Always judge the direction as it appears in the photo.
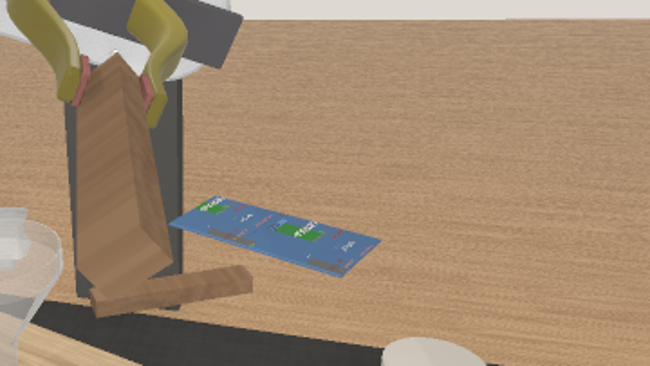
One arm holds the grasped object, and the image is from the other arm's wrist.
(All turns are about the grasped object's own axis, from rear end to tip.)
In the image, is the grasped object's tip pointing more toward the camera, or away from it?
toward

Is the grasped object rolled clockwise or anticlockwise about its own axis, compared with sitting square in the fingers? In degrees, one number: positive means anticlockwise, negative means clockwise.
-31
